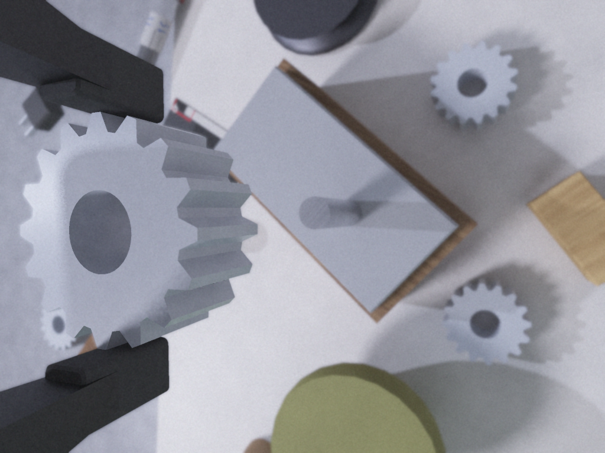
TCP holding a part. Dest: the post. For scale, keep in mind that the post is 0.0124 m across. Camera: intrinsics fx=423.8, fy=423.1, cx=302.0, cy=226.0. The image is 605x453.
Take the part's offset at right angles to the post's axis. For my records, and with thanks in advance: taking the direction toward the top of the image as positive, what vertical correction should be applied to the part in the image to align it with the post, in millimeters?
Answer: +3.6 mm

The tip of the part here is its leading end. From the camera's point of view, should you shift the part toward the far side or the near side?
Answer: The near side

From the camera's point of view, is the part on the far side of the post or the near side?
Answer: The far side

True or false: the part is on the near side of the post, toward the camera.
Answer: False
